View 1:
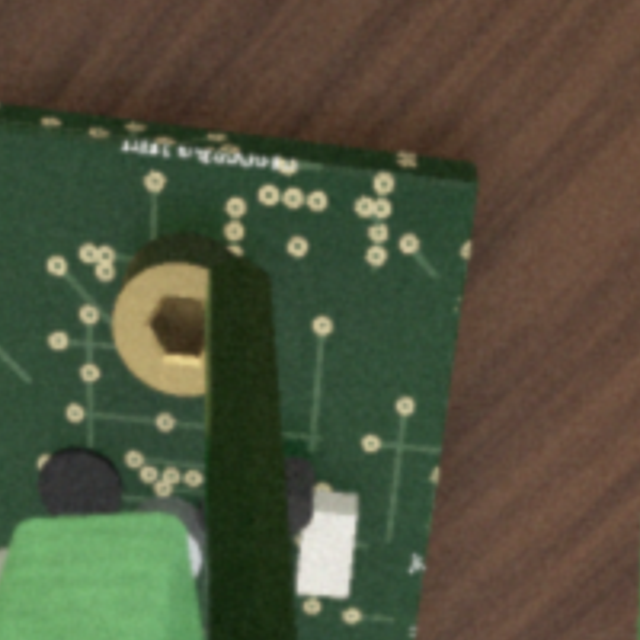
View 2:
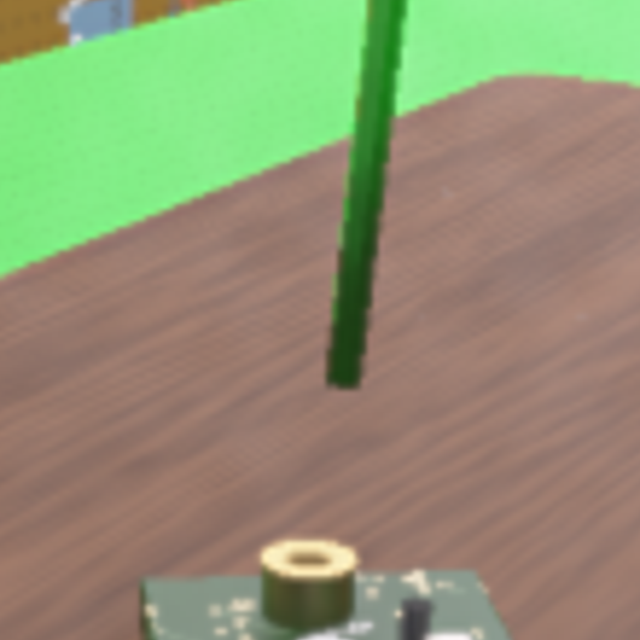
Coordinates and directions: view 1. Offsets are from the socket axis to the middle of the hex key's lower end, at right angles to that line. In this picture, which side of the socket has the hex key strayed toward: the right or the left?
It has strayed toward the right.
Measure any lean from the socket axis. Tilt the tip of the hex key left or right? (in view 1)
Right
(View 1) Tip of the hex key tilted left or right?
Left
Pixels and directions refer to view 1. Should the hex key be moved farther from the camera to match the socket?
Yes
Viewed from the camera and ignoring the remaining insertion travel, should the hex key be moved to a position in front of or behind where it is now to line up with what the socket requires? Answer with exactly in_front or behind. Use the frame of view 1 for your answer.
behind
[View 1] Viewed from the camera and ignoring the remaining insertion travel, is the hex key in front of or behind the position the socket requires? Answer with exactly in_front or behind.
in_front
